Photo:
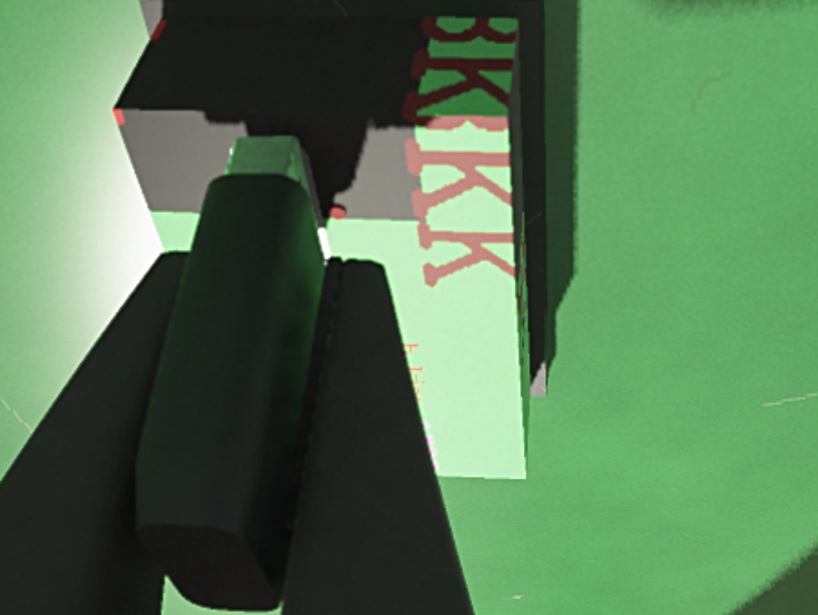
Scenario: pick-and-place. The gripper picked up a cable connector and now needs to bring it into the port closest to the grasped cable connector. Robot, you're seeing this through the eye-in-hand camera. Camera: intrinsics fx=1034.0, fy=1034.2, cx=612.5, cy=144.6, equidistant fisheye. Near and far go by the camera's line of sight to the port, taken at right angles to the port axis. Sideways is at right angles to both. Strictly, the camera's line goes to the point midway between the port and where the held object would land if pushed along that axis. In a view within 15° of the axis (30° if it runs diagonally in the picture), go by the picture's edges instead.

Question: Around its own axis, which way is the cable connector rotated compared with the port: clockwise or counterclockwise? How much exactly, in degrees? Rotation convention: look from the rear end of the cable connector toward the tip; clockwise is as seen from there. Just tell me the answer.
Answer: 0°
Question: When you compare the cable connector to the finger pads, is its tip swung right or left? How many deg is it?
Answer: Left, 4°
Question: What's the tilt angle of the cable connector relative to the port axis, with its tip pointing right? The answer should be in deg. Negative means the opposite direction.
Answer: -3
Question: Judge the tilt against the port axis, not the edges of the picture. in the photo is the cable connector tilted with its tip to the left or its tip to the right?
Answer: left
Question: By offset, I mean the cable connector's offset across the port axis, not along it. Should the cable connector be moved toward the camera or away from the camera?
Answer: away from the camera
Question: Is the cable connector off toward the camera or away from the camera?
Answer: toward the camera
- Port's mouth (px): [282, 209]
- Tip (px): [280, 196]
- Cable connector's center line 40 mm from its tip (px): [220, 514]
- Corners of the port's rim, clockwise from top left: [234, 148], [301, 150], [327, 265], [267, 262]
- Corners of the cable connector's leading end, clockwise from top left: [233, 135], [297, 134], [324, 251], [266, 251]
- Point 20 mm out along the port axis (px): [243, 346]
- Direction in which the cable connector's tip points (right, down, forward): [-0.07, -0.67, 0.74]
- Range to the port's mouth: 12.3 cm
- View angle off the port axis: 48°
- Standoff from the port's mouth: 1.8 mm
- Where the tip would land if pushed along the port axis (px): [284, 185]
